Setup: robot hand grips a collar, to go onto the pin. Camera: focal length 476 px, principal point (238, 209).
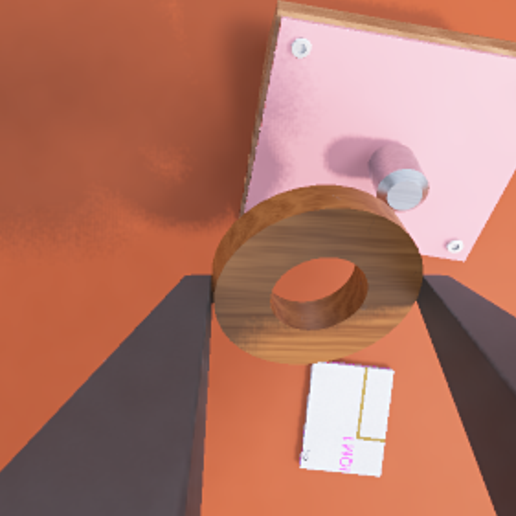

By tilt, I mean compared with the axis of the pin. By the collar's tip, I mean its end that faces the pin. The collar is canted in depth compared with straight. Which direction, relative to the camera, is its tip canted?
Toward the camera

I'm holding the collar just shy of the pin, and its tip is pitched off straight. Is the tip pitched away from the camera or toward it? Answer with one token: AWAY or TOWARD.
TOWARD

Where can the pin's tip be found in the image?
(404, 196)

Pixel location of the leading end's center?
(309, 268)

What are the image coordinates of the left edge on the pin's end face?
(387, 200)

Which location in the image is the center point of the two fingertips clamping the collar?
(314, 285)

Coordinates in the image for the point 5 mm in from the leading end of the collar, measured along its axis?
(315, 285)

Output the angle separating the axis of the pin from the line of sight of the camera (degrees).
35

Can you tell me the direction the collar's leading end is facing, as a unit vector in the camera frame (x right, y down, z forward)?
[-0.10, -0.56, 0.82]

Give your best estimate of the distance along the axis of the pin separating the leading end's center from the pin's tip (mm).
19.8

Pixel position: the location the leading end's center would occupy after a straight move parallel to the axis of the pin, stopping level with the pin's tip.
(305, 213)

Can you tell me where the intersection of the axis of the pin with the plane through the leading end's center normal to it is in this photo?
(427, 250)
